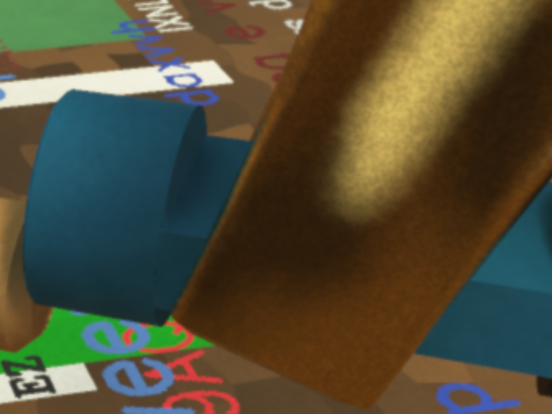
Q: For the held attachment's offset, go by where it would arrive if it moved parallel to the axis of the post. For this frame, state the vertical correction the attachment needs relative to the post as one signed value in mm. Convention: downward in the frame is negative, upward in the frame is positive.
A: -8 mm
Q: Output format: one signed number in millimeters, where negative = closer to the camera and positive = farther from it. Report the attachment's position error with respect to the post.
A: -4
